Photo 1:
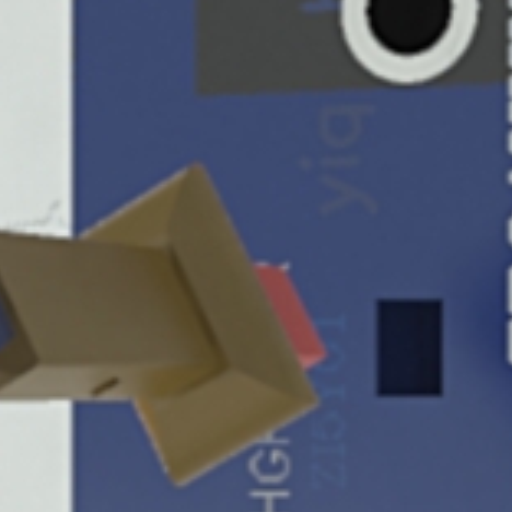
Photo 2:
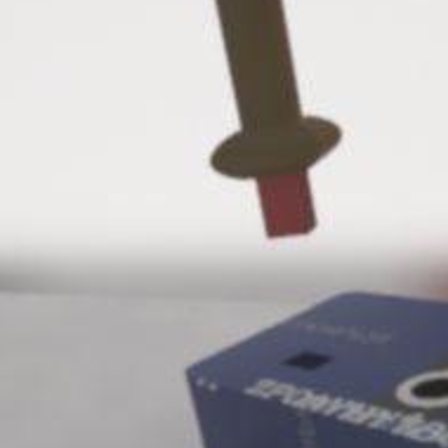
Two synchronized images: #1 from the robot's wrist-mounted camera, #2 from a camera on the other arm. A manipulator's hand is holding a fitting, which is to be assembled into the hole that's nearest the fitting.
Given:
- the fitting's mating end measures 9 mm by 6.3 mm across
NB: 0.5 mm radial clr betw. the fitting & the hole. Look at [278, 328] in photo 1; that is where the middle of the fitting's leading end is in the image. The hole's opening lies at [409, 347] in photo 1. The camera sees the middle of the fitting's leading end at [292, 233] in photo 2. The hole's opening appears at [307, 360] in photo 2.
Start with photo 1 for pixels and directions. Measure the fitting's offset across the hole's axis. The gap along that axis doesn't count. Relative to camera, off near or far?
Far
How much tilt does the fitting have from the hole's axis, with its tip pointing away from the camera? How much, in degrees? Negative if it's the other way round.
0
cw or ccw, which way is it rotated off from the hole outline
ccw
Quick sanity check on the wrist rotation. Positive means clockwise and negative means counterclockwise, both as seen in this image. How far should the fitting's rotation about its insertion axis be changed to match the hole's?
28°
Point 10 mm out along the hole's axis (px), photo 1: [369, 346]
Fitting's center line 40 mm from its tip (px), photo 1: [34, 317]
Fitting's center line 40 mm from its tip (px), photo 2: [252, 18]
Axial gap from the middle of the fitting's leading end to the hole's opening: 27.4 mm
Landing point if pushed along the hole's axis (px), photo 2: [316, 359]
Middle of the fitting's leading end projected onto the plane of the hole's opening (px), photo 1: [398, 334]
